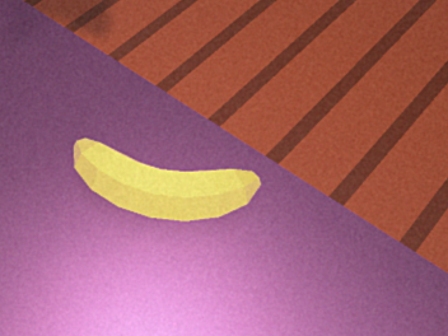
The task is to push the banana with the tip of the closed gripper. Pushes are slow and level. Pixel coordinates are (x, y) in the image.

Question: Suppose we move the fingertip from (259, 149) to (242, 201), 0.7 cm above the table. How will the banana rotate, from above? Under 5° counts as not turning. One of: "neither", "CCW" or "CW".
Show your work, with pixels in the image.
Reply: In the image, it goes mostly down.
The center of mass is at (158, 184). Projected to the push's height, it's at (158, 189).
The push's line passes right of the center of mass.
Pushing down, right of the center of mass, turns it clockwise.
Answer: CW
